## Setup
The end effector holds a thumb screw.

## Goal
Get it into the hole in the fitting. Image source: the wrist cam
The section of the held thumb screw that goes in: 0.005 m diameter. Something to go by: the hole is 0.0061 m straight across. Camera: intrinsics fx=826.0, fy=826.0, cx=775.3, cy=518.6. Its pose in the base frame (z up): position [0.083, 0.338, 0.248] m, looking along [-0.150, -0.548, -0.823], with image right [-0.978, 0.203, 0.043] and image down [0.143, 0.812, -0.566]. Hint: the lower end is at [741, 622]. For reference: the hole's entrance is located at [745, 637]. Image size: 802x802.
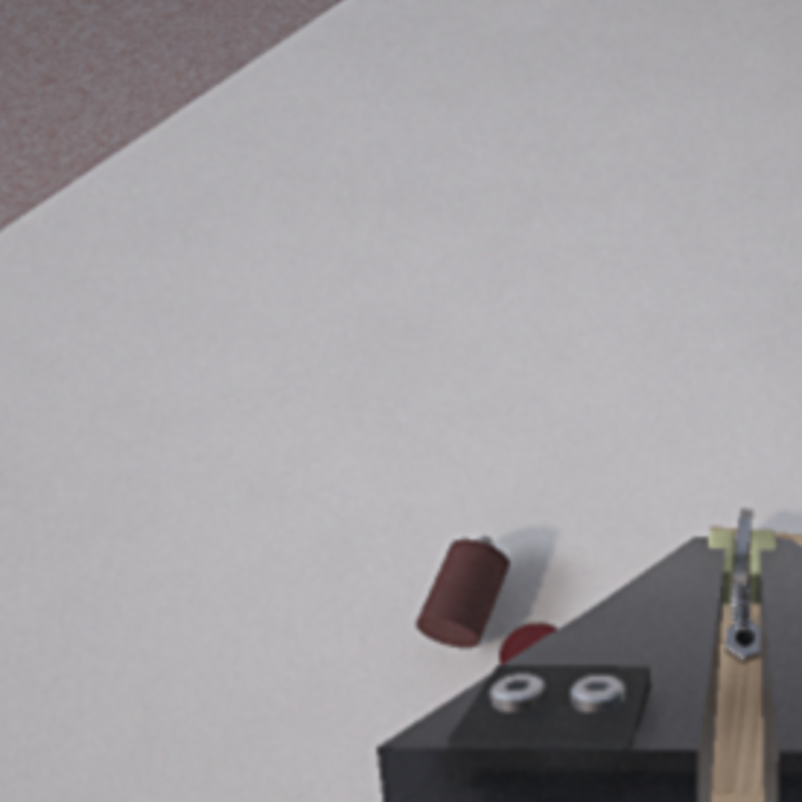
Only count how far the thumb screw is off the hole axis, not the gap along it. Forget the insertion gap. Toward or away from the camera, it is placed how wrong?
Too much toward the camera
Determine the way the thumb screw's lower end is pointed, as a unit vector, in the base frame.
[0.00, 0.00, -1.00]
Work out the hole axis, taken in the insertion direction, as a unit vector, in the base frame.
[0.00, 0.00, -1.00]
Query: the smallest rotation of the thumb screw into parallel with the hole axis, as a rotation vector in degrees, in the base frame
[0, 0, 0]
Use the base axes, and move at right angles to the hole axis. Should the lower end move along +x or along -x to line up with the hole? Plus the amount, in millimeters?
1.9 mm -x
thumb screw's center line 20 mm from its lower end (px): [742, 585]
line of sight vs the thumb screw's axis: 27 degrees
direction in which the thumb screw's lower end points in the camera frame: [-0.04, 0.57, 0.82]
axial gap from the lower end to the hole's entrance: 17.3 mm
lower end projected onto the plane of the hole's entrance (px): [741, 649]
